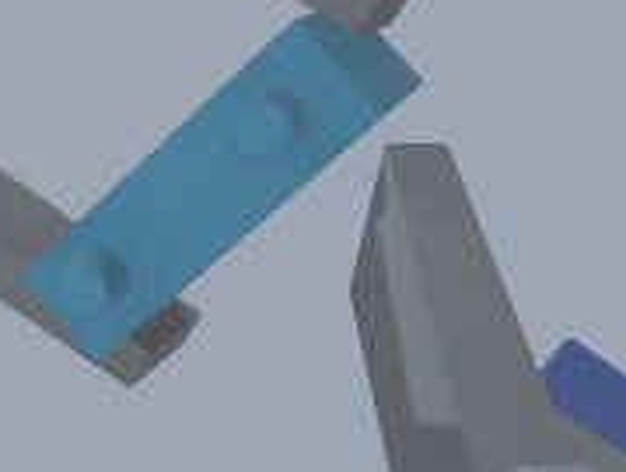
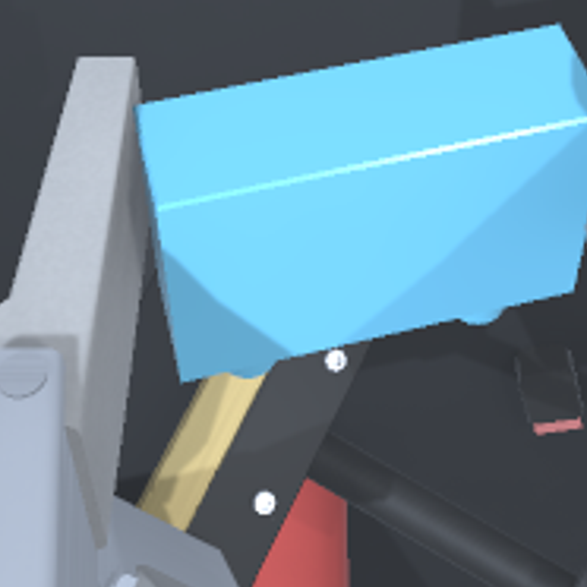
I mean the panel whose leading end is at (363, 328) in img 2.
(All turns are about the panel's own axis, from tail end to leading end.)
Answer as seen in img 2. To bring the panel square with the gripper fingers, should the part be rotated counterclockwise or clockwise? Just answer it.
clockwise
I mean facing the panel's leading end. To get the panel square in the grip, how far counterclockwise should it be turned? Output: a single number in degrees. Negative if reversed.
15
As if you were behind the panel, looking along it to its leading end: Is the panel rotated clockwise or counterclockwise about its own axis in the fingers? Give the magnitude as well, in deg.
15° counterclockwise
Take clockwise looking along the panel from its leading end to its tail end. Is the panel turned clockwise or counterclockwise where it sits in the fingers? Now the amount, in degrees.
15° clockwise
